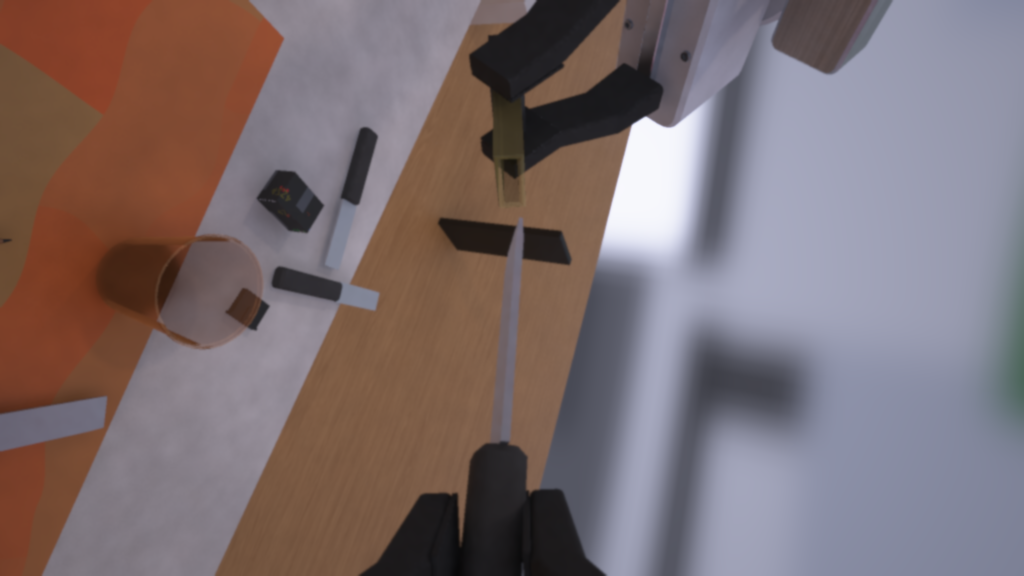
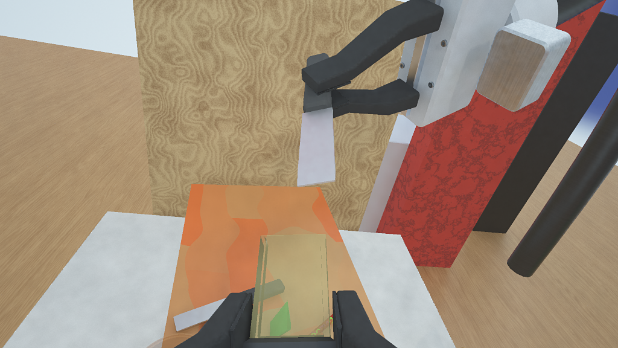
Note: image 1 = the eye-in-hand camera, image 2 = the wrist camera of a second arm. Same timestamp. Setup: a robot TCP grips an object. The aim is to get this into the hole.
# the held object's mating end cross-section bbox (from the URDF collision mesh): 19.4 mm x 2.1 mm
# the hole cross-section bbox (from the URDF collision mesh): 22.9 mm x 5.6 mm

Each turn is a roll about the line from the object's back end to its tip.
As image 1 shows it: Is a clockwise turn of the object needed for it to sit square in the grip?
No
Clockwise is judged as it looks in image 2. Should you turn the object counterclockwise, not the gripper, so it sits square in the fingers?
No
